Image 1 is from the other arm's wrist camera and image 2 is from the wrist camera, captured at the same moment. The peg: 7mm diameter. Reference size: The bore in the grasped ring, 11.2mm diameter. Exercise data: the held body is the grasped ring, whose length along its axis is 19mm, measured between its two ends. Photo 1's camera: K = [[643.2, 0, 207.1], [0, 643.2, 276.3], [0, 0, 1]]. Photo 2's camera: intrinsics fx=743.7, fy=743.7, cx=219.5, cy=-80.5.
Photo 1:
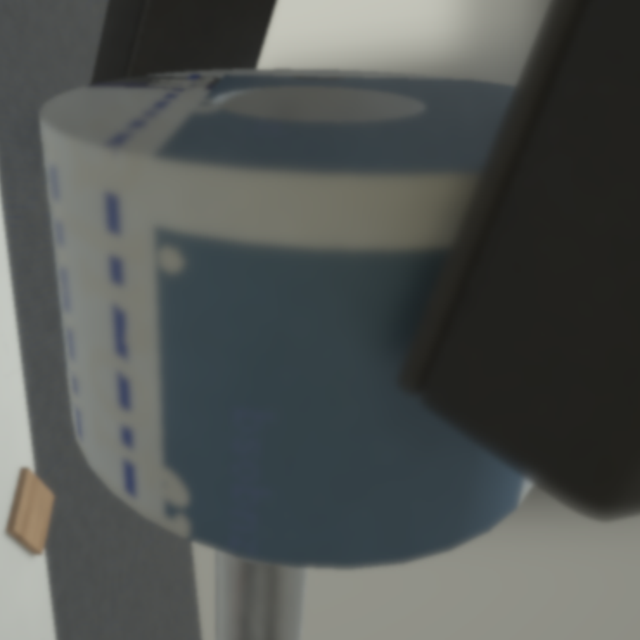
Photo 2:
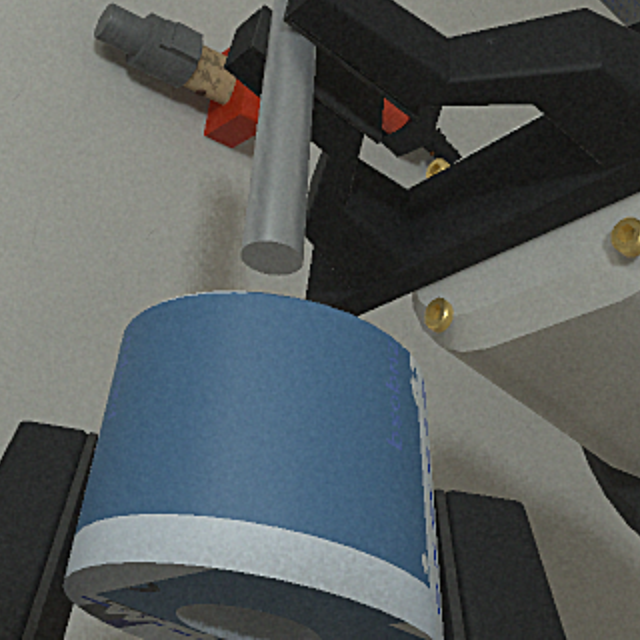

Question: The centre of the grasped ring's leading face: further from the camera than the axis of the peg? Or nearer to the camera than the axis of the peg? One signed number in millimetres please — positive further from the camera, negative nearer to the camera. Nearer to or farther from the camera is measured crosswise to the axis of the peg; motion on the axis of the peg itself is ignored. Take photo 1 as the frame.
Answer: 0.3
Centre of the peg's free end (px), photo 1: (263, 526)
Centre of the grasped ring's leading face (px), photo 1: (296, 389)
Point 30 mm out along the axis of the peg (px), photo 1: (280, 113)
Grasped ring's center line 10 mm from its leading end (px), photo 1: (306, 249)
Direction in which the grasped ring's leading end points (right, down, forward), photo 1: [0.00, 0.91, 0.42]
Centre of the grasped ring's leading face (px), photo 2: (269, 368)
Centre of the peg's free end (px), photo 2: (271, 258)
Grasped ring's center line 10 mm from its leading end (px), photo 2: (258, 492)
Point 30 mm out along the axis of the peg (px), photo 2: (237, 620)
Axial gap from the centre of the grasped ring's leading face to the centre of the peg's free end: 12.0 mm
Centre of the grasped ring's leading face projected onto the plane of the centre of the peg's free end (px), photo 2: (279, 251)
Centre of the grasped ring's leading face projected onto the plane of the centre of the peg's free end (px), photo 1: (287, 525)
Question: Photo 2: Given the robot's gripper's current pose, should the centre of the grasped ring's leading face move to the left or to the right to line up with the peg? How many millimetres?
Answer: 0.8 mm left
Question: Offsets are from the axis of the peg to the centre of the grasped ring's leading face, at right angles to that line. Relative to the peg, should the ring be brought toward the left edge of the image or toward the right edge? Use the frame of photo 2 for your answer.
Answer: It should be brought toward the left edge.
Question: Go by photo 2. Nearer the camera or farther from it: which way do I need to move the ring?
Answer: Farther from it.
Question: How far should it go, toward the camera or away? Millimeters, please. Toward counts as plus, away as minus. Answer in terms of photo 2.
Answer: -1.7 mm
